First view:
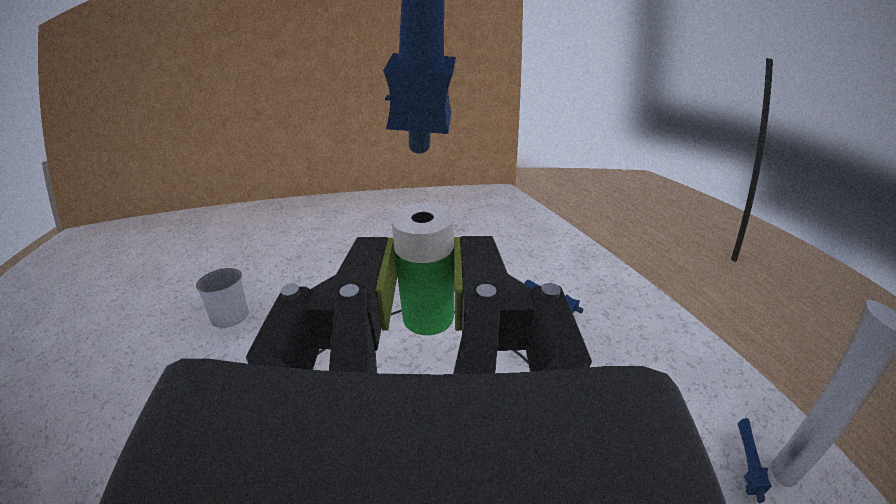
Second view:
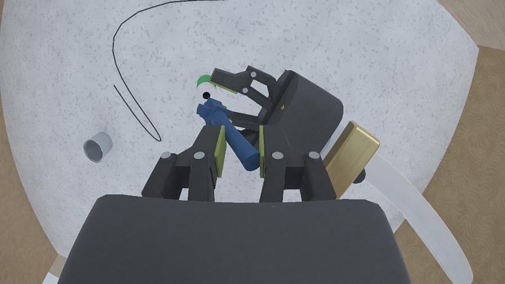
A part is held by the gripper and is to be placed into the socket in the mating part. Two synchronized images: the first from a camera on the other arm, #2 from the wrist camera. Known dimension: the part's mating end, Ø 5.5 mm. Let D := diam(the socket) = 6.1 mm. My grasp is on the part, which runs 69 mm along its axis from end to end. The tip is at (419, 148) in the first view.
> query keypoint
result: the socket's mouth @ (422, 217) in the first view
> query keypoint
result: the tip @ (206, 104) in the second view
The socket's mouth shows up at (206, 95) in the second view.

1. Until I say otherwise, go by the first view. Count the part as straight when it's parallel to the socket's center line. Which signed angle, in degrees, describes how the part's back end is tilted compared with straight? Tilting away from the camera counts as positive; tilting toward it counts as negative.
-16°

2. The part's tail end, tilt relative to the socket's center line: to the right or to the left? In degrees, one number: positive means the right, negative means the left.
3

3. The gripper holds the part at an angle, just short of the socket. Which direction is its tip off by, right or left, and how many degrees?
Left, 3 degrees
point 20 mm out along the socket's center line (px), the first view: (419, 149)
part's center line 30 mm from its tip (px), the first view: (421, 35)
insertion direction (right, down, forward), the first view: [0.01, 0.82, 0.58]
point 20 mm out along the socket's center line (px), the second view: (206, 104)
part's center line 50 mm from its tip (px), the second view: (235, 140)
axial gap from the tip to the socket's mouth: 20.4 mm
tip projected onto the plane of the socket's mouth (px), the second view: (206, 95)
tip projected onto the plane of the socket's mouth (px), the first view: (422, 217)

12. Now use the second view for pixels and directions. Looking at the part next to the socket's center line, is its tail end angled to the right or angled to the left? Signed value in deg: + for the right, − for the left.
16

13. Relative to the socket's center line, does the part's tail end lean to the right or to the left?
right

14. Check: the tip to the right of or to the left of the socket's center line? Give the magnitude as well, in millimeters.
0.0 mm
